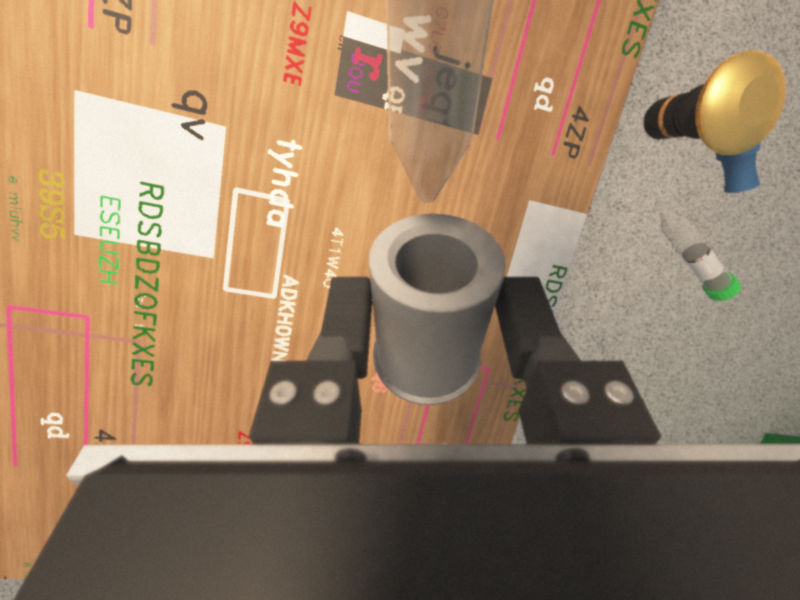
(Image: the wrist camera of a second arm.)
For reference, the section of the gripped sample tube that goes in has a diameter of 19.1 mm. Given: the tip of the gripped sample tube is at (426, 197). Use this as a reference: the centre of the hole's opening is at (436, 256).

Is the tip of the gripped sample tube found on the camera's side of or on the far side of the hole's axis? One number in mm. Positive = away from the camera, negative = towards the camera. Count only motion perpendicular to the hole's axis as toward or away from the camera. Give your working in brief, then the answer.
Tip at (426, 197), hole at (436, 256)
Gap along the axis ≈ 7.0 mm
Pushed straight in, it lands at (425, 218)
Its miss has a component of 37.3 px away from the camera
Scale that way ≈ 2.55 px/mm
Offset = 37.3 / 2.55 = 14.6 mm
Answer: 14.6

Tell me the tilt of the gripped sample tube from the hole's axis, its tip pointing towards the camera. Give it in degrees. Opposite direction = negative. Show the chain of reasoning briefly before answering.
If it were straight, the gripped sample tube would be seen about 53° from end-on
It's seen about 53° from end-on
Its tail end leans 53 - 53 = 0°
Answer: 0

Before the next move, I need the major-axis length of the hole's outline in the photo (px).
84 px

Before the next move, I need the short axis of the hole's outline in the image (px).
60 px

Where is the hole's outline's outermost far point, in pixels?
(438, 228)

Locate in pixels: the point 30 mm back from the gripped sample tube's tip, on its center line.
(434, 75)

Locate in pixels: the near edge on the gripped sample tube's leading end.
(426, 202)

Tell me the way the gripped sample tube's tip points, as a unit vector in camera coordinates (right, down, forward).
[0.00, 0.62, 0.78]

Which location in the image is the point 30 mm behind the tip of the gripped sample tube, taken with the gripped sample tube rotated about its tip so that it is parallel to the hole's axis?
(434, 75)
